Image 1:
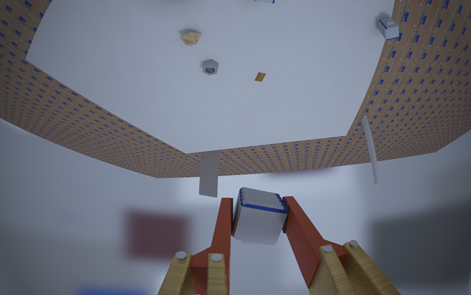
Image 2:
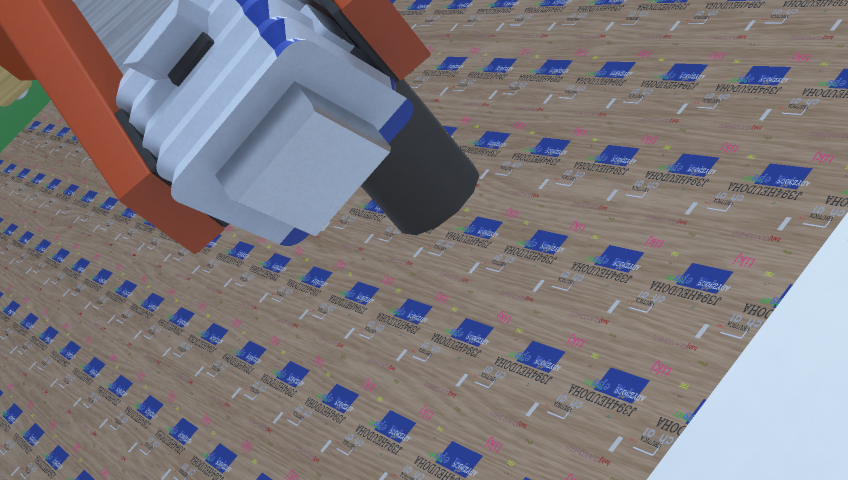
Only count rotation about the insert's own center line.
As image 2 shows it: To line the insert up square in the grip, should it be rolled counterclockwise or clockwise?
Clockwise
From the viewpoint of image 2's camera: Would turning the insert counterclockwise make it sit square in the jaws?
No
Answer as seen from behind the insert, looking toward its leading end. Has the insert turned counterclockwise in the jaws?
No
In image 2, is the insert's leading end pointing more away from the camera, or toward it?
Toward
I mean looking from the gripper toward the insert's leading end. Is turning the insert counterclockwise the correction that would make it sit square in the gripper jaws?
Yes
